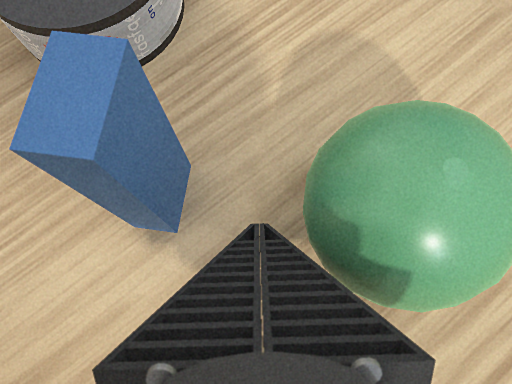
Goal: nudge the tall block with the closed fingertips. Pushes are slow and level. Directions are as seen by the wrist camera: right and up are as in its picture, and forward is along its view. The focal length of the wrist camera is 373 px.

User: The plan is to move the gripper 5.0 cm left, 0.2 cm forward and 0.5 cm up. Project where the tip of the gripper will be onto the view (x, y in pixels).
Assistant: (138, 225)

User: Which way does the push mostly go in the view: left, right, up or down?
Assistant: left

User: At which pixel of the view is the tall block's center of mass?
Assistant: (132, 160)

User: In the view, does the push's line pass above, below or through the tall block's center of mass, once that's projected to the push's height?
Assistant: Below it

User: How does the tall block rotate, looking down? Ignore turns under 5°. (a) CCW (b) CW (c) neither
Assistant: b

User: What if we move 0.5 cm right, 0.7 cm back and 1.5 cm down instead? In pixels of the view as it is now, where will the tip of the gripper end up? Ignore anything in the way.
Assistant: (273, 278)

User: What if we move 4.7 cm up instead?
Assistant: (259, 122)

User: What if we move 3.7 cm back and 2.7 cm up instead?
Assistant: (260, 163)

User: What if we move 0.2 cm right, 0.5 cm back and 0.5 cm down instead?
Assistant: (266, 250)
